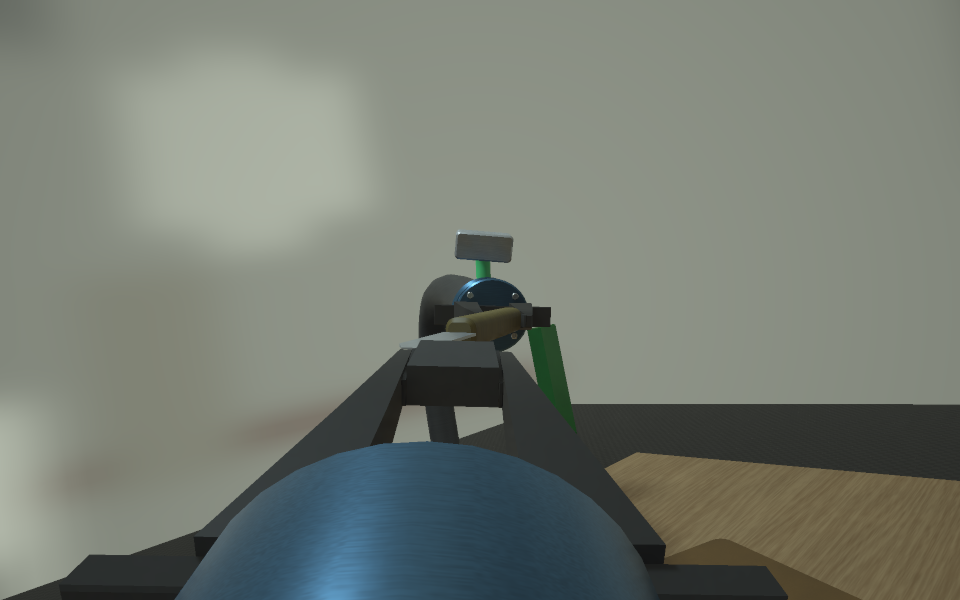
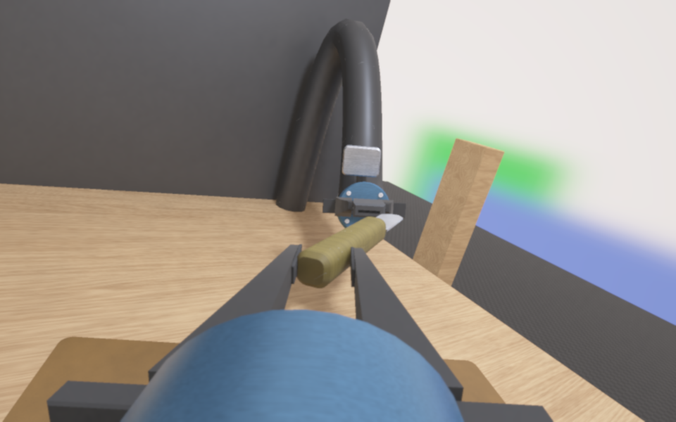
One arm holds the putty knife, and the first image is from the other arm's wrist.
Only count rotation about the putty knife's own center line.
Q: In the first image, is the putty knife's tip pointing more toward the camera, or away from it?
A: toward

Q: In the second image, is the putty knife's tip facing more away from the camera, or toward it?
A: away
